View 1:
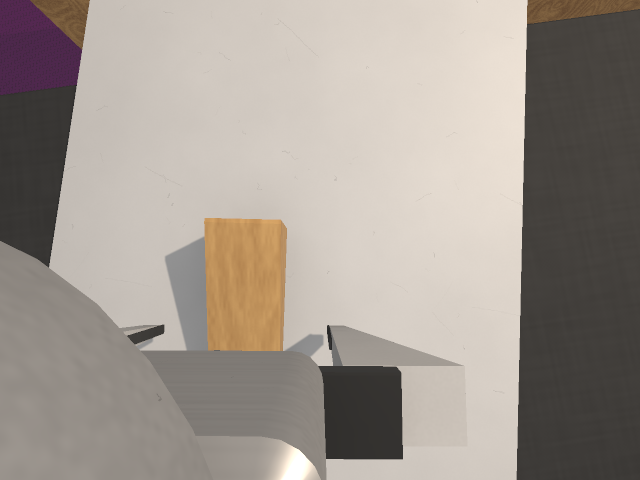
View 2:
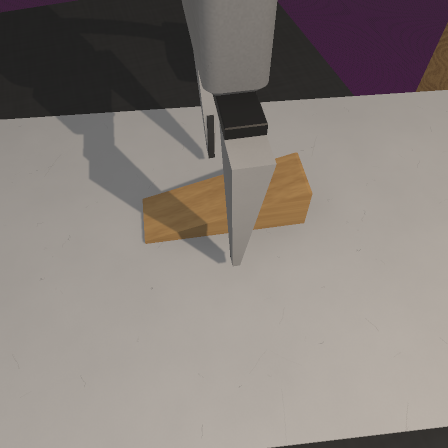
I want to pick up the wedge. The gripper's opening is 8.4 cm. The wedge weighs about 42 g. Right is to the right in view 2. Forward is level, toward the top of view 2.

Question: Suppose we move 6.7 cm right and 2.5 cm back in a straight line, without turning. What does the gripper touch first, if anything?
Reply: The wedge
